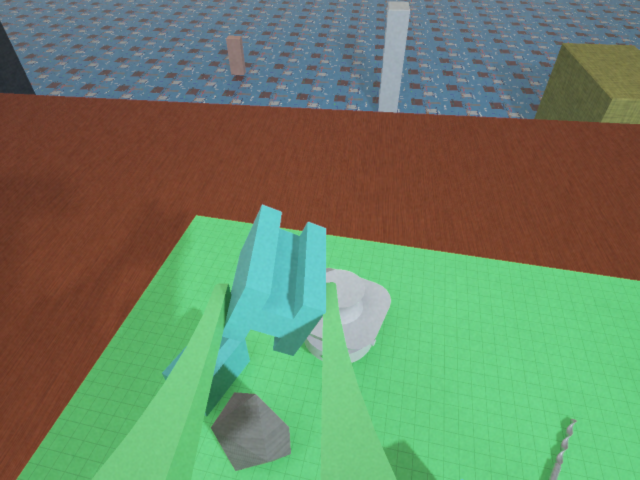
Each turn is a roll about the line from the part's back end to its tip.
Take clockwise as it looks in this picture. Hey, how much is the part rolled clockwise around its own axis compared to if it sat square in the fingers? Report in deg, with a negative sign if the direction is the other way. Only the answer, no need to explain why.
+27

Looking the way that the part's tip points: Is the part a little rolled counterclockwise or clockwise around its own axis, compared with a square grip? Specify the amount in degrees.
Clockwise, 27°

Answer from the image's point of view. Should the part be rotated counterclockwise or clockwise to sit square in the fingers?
Counterclockwise

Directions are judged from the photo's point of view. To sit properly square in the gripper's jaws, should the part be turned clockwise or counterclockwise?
Counterclockwise
